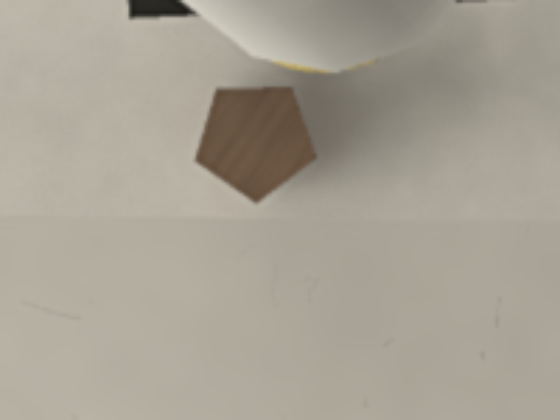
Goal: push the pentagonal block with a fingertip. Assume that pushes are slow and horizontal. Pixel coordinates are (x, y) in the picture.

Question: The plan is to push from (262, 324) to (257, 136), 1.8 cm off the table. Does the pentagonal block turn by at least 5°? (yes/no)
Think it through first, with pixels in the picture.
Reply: In the picture, it goes mostly up.
The center of mass is at (257, 139).
The push's line passes through the center of mass.
Pushing up, through the center of mass, slides it with almost no turn.
Answer: no
